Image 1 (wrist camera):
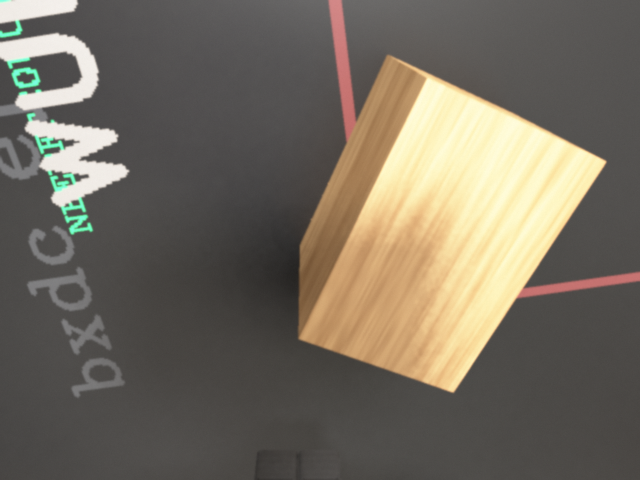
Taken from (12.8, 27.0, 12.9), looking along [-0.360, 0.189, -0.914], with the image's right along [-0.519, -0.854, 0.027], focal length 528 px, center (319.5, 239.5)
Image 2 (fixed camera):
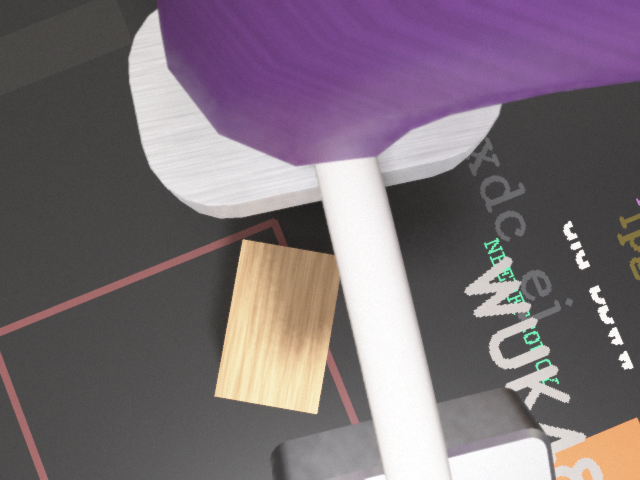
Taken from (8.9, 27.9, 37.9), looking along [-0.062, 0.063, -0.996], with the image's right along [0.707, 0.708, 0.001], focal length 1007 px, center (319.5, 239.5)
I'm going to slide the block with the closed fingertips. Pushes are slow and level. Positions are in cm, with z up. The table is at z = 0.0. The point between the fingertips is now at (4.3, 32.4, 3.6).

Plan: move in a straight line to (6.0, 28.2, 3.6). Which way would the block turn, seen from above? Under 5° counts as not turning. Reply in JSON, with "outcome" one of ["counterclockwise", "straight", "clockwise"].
{"outcome": "counterclockwise"}

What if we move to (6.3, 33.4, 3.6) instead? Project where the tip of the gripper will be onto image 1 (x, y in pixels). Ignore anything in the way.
(212, 430)

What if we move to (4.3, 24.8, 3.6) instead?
(602, 321)
